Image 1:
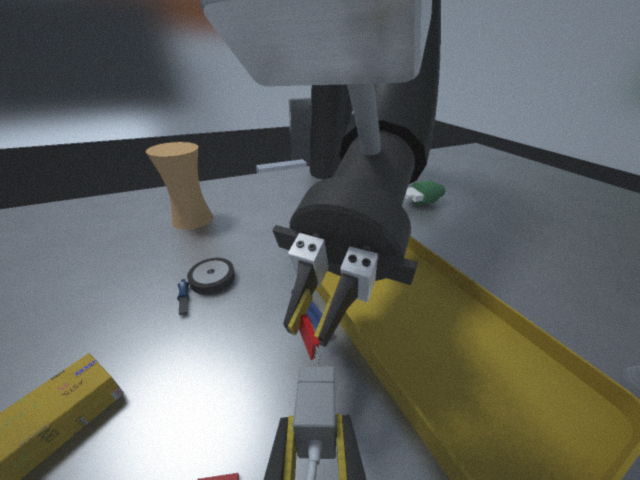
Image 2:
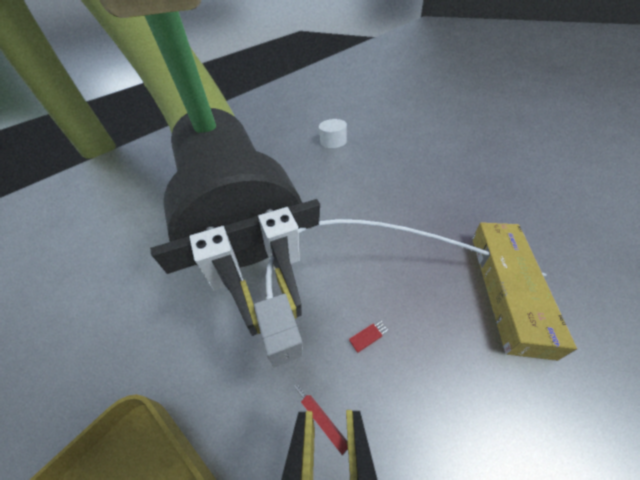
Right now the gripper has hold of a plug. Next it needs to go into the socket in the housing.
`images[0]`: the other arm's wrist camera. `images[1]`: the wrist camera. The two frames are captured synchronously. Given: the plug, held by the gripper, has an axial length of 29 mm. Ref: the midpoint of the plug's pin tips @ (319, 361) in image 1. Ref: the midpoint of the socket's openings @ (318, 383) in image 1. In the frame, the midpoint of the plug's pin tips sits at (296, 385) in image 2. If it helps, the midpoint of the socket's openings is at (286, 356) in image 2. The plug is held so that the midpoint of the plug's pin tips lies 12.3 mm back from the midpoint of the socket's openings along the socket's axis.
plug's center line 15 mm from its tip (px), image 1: (309, 339)
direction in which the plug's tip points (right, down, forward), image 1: [0.34, 0.42, -0.84]
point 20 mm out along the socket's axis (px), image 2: (301, 405)
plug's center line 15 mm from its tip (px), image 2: (320, 416)
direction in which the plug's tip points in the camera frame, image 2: [-0.68, -0.60, 0.42]
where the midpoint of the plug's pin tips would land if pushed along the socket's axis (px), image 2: (287, 356)
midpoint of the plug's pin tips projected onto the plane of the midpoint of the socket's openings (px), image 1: (318, 385)

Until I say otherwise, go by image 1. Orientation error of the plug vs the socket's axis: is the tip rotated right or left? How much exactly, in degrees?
22° right

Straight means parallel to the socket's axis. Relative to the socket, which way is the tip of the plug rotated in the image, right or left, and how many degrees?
Right, 22 degrees

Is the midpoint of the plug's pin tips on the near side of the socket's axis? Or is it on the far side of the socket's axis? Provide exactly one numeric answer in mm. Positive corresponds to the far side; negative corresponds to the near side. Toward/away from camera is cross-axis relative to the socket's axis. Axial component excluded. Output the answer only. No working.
+1.4

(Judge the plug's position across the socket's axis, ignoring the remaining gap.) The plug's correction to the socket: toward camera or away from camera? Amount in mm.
Toward camera, 1.4 mm.

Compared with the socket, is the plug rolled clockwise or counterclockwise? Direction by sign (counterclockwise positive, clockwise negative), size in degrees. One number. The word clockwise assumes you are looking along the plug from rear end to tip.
+10

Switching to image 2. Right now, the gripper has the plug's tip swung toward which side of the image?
Left
